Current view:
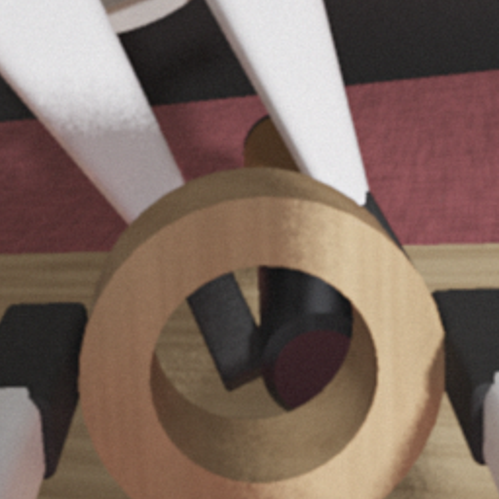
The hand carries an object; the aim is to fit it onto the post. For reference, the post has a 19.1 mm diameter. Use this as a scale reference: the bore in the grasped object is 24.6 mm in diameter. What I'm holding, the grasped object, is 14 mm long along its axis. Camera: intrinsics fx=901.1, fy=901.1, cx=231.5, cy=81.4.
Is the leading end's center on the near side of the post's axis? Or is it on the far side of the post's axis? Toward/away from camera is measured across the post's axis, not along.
Near side

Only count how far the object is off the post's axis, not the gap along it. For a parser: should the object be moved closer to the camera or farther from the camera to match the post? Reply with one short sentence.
It should be moved farther from the camera.

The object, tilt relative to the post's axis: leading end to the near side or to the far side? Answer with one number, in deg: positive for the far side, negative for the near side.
3

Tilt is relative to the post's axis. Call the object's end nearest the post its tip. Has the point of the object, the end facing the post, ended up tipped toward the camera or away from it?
Away from it

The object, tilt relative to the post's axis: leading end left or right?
Left
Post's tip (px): (321, 373)
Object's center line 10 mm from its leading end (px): (261, 361)
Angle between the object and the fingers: 6°
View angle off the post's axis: 30°
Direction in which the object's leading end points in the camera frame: [-0.07, -0.14, 0.99]
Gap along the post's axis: 30 mm
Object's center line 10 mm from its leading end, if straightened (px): (254, 367)
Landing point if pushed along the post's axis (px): (250, 234)
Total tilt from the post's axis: 6°
